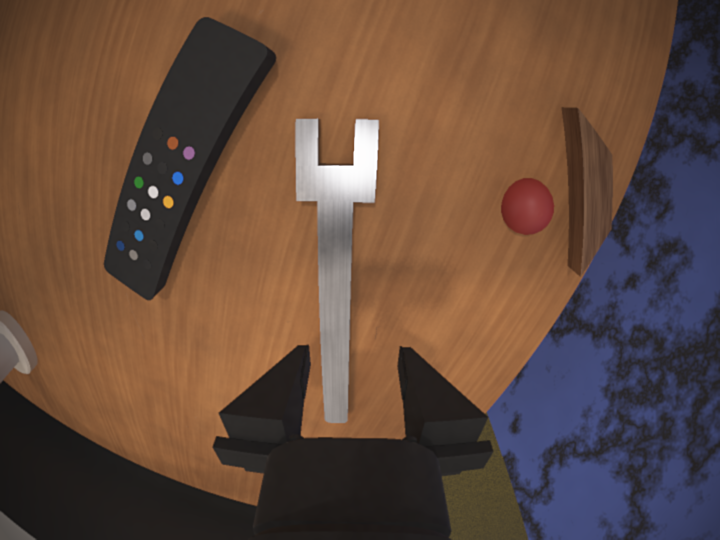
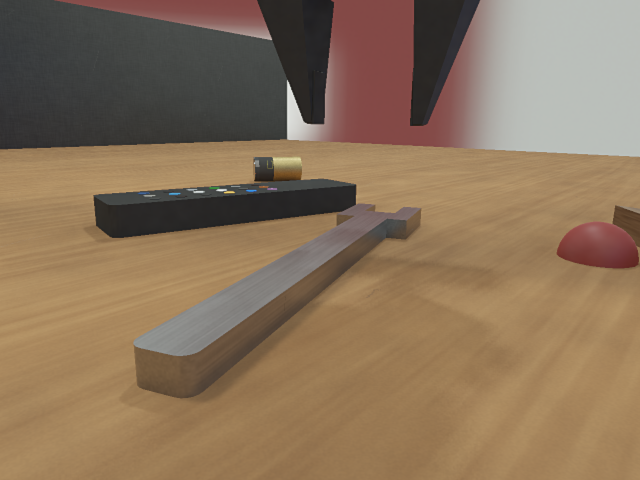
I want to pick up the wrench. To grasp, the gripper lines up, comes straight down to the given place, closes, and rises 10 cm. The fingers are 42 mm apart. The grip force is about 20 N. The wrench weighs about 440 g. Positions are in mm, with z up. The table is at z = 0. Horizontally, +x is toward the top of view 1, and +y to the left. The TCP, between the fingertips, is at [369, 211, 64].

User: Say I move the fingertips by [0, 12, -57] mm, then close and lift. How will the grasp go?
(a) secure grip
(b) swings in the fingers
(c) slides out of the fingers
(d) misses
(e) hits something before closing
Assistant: a
